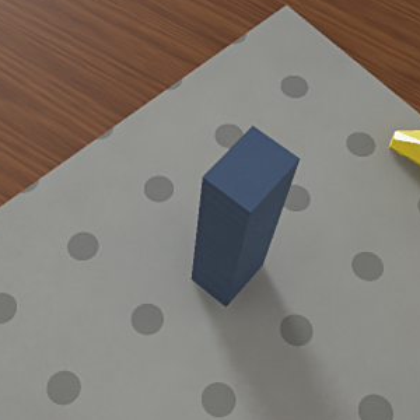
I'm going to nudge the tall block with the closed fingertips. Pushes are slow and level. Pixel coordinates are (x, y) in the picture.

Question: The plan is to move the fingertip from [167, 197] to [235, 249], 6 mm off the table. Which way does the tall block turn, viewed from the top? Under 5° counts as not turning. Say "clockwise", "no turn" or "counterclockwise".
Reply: clockwise
